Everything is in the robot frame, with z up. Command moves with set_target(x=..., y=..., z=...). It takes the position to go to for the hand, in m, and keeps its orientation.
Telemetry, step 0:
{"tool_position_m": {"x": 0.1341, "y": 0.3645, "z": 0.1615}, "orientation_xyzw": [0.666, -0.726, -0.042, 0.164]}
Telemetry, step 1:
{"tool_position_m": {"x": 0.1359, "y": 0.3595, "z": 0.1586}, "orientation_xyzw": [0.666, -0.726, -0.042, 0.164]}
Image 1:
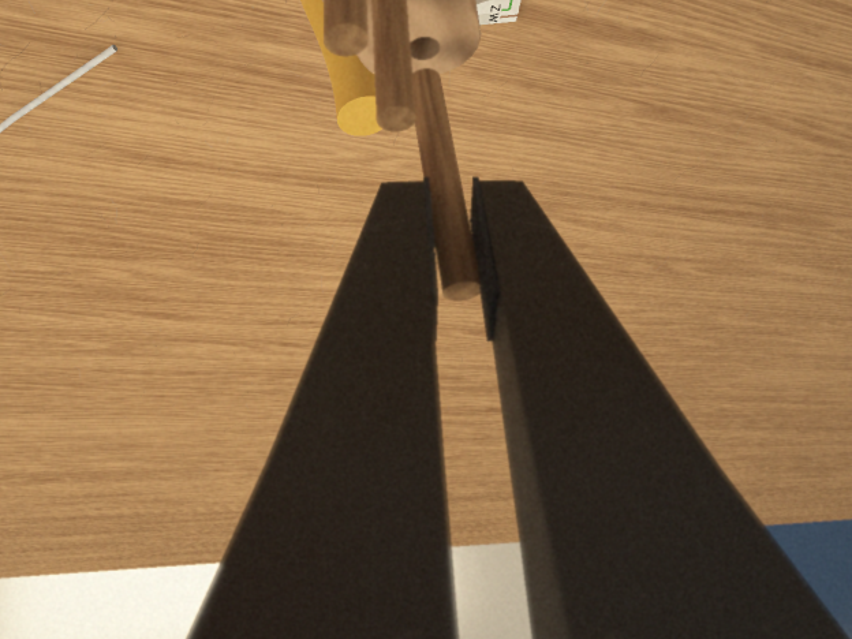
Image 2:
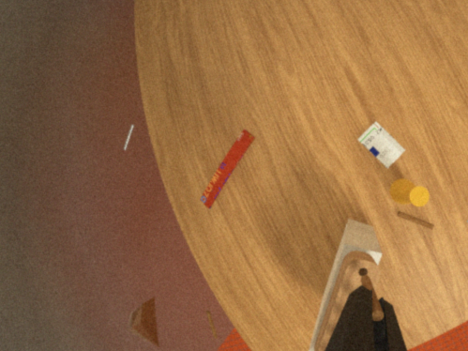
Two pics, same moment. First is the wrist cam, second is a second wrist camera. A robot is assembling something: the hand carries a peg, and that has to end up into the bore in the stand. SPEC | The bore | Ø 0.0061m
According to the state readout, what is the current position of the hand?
{"x": 0.1359, "y": 0.3595, "z": 0.1586}
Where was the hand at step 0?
{"x": 0.1341, "y": 0.3645, "z": 0.1615}
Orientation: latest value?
[0.666, -0.726, -0.042, 0.164]
